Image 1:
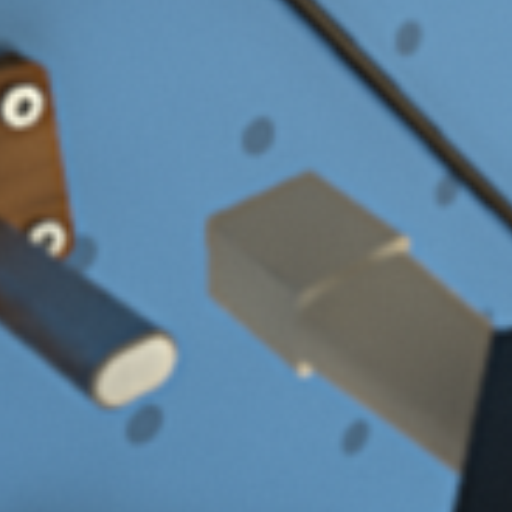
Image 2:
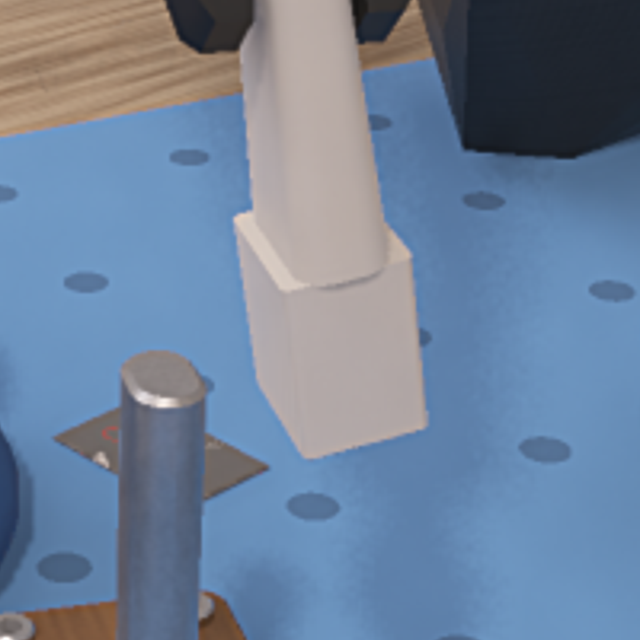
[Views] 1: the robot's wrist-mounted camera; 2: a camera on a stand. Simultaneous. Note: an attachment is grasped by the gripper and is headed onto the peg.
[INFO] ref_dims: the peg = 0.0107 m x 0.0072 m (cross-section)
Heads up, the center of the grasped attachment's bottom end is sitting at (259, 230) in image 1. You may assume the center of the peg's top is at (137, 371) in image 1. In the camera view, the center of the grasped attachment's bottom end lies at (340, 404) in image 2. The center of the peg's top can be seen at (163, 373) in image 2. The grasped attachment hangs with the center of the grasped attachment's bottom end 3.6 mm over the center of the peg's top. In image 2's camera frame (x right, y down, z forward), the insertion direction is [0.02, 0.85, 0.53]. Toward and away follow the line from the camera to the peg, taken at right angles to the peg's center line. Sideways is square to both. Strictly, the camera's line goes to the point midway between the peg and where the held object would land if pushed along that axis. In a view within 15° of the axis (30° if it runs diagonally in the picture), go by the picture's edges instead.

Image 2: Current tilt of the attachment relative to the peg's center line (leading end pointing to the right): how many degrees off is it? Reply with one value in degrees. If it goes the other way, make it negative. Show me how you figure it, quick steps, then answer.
Leading end at (340, 404)
30 mm back along its center line: (303, 99)
If it were straight, that would be at (363, 87)
The difference has a component of 59.7 px to the left
At about 12.39 px/mm, that's 59.7 / 12.39 = 4.8 mm
Its rear end leans asin(4.8 / 30) = 9° that way, so its leading end points to the right
Answer: 9
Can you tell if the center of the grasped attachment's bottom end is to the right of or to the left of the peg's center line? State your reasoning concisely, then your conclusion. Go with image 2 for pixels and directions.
Leading end at (340, 404), peg at (163, 373)
Gap along the axis ≈ 3.6 mm
Pushed straight on, it lands at (337, 439)
Its miss has a component of 177.4 px to the right
Scale that way ≈ 11.01 px/mm
Offset = 177.4 / 11.01 = 16.1 mm
Answer: Right
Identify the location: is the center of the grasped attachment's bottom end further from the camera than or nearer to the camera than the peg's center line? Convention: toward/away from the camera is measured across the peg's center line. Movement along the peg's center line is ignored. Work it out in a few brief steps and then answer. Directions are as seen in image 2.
Image 2: leading end at (340, 404), peg at (163, 373)
Image 1: leading end at (259, 230), peg at (137, 371)
Let g be the gap along the axis, d the offset away from image 2's camera, and s the offset to the right in image 2
s ≈ 16.1 mm
In image 2 it looks -2.4 mm out along the axis: 0.87 g + 0.49 d - 0.02 s = -2.4
In image 1 it looks 1.2 mm out along the axis: 0.65 g - 0.59 d - 0.47 s = 1.2
Solving: g = 3.7 mm, d = -10.8 mm
Answer: Nearer
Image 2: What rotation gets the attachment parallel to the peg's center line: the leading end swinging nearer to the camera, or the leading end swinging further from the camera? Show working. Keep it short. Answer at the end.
If it were straight, the attachment would be seen about 60° from end-on
It's seen about 57° from end-on
Its rear end leans 60 - 57 = 3° nearer to the camera, so its leading end points further from the camera
Answer: Nearer
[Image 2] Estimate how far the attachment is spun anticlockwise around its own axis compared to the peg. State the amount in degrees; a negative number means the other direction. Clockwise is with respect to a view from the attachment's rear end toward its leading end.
0
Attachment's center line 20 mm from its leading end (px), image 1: (372, 318)
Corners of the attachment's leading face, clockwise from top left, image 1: (203, 216), (311, 165), (310, 244), (205, 298)
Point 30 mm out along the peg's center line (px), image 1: (300, 493)
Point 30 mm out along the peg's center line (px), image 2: (171, 73)
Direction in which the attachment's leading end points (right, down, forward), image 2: [0.19, 0.81, 0.55]
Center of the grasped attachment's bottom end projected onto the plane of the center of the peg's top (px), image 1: (241, 220)
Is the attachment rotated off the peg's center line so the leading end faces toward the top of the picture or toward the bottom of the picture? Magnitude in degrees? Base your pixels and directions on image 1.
6 degrees up
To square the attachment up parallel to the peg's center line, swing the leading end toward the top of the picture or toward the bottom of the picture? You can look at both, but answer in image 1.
Down
